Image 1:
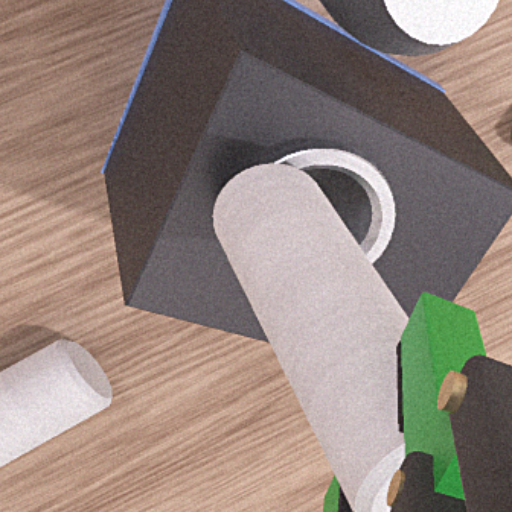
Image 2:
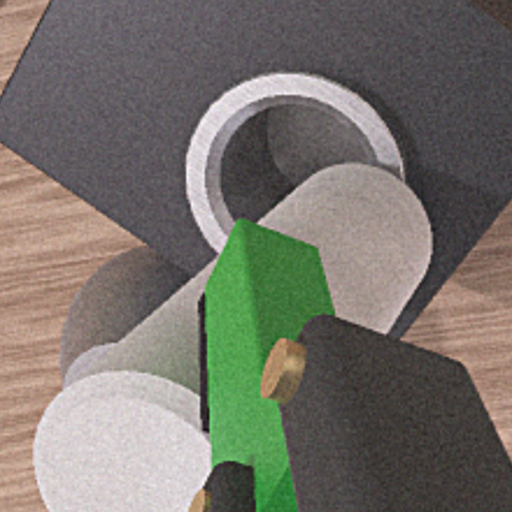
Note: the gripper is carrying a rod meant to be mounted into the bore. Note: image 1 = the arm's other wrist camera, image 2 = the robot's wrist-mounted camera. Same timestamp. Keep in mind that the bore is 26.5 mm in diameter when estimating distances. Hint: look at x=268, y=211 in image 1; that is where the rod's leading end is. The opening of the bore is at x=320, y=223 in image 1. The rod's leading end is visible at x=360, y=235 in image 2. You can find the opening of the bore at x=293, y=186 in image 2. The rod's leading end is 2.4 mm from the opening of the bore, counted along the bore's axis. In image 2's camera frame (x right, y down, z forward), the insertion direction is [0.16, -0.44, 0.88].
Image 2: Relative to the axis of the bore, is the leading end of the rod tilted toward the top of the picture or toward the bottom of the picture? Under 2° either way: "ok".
ok

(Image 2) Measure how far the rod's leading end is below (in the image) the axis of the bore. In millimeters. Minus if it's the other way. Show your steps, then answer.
Leading end at x=360, y=235, bore at x=293, y=186
Gap along the axis ≈ 2.4 mm
Pushed straight in, it lands at x=362, y=230
Its miss has a component of 41.2 px toward the bottom of the picture
Scale that way ≈ 5.78 px/mm
Offset = 41.2 / 5.78 = 7.1 mm
=> 7.1

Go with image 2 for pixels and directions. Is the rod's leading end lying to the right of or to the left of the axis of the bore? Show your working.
Leading end at x=360, y=235, bore at x=293, y=186
Gap along the axis ≈ 2.4 mm
Pushed straight in, it lands at x=362, y=230
Its miss has a component of 68.7 px to the right
Scale that way ≈ 5.88 px/mm
Offset = 68.7 / 5.88 = 11.7 mm
=> right

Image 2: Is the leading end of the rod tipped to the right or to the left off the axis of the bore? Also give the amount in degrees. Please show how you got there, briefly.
Leading end at x=360, y=235
50 mm back along its center line: x=262, y=347
If it were straight, that would be at x=297, y=354
The difference has a component of 34.4 px to the left
At about 7.53 px/mm, that's 34.4 / 7.53 = 4.6 mm
Its rear end leans asin(4.6 / 50) = 5° that way, so its leading end points to the right
=> right, 5°
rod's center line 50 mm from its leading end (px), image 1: x=346, y=345
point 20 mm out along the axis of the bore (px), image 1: x=342, y=270
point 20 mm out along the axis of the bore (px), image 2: x=265, y=222
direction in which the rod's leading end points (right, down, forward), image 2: [0.25, -0.43, 0.87]
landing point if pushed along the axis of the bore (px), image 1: x=266, y=206
